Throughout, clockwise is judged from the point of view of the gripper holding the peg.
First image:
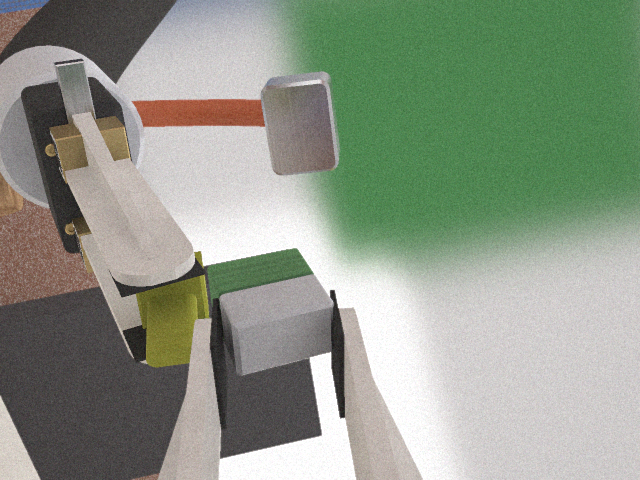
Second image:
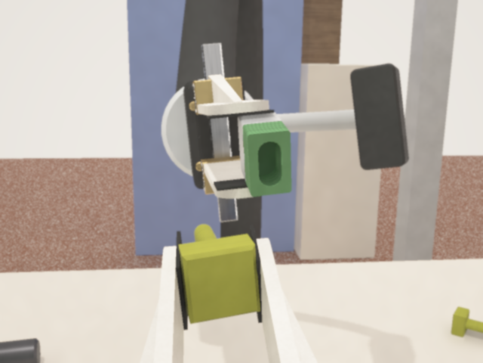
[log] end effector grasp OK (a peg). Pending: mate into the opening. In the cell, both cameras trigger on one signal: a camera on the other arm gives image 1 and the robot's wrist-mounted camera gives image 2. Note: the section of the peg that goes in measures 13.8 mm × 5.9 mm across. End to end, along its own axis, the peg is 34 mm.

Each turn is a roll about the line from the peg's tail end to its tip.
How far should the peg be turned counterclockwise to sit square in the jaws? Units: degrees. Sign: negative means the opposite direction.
-1

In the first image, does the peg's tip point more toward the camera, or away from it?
Toward
